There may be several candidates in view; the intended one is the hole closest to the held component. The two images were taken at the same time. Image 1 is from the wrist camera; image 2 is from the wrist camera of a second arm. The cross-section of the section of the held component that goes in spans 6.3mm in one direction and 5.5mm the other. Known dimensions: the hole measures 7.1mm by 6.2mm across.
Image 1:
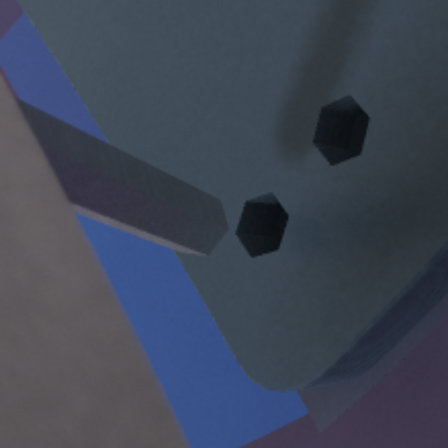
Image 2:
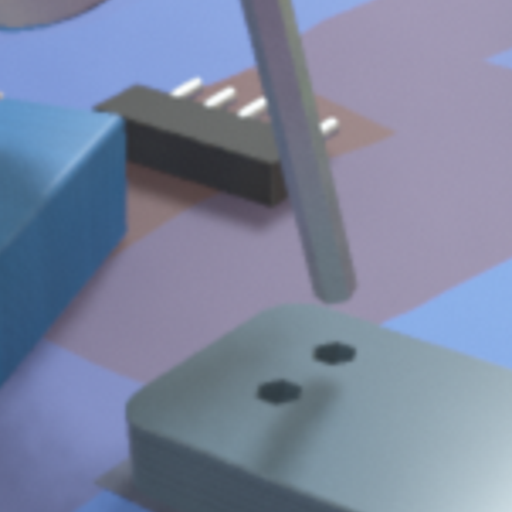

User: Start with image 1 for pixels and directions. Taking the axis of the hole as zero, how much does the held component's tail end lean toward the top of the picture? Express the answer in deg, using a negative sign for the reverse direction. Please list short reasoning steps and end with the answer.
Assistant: Tip at x=202, y=227
20 mm back along its center line: x=95, y=180
If it were straight, that would be at x=55, y=212
The difference has a component of 35.7 px toward the top of the picture
At about 12.14 px/mm, that's 35.7 / 12.14 = 2.9 mm
Its tail end leans asin(2.9 / 20) = 8° that way, so its tip points toward the bottom of the picture
=> +8
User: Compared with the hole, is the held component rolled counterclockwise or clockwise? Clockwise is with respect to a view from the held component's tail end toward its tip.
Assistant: Clockwise
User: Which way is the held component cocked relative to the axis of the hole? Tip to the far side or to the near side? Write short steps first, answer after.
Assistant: If it were straight, the held component would be seen about 39° from end-on
It's seen about 29° from end-on
Its tail end leans 39 - 29 = 10° to the near side, so its tip points to the far side
=> Far side
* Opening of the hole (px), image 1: x=261, y=225
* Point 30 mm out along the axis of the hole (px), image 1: x=55, y=204
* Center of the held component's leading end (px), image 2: x=336, y=293
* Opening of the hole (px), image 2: x=334, y=353
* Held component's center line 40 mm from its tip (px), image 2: x=276, y=43
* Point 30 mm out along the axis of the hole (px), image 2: x=329, y=158
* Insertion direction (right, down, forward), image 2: [0.02, 0.85, 0.52]
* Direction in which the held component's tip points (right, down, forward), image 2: [0.19, 0.74, 0.65]
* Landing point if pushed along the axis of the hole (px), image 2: x=338, y=350
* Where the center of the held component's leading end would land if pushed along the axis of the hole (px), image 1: x=256, y=231
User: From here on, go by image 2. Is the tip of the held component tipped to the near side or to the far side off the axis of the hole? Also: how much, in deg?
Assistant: Far side, 10°
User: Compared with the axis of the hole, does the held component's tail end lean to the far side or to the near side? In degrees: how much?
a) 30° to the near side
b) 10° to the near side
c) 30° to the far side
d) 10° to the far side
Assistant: b
